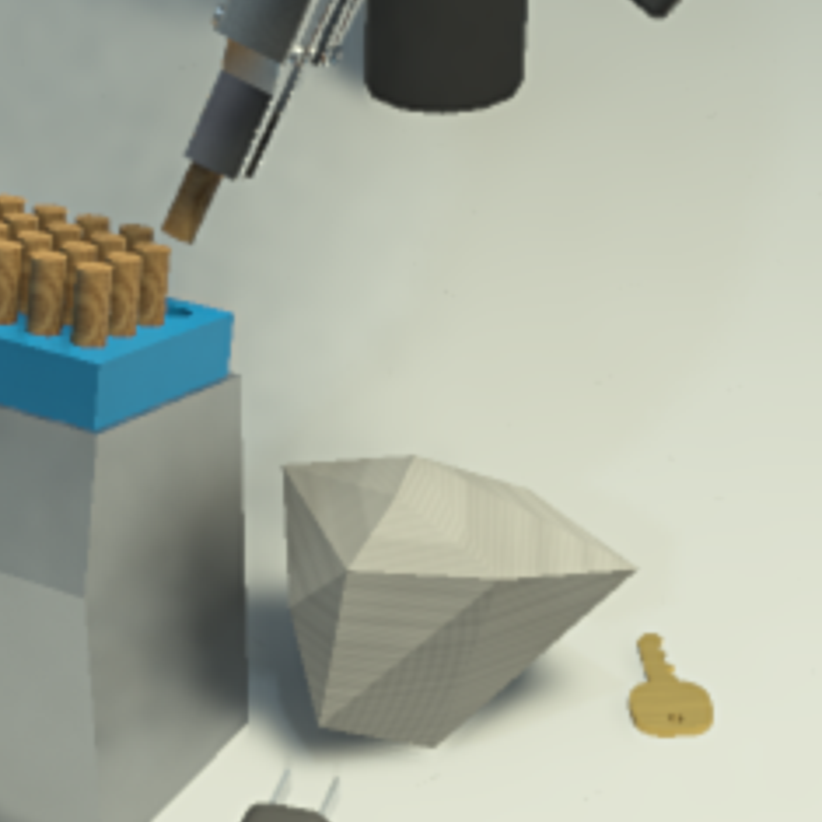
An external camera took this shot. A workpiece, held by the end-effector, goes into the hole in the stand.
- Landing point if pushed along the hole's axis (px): (170, 311)
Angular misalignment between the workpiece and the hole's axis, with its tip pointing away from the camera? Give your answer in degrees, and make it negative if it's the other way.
-4
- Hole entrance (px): (174, 311)
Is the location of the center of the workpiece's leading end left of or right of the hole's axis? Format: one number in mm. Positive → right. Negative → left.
-1
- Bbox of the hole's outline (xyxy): [156, 306, 192, 316]
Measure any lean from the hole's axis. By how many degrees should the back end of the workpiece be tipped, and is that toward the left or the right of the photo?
20°, toward the left.
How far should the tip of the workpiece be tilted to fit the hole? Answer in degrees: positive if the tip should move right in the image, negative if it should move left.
+20°
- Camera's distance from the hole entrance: 59.9 cm
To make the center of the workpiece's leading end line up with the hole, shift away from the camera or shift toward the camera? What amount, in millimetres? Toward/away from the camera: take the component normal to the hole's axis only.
Can't tell exactly from this view: probably between 5 mm toward and 8 mm away. A closer look or another angle would help.
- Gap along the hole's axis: 18 mm
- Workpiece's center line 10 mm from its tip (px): (194, 196)
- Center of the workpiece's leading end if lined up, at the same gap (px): (180, 236)
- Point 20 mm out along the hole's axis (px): (181, 228)
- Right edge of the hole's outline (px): (192, 313)
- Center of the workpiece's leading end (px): (176, 236)
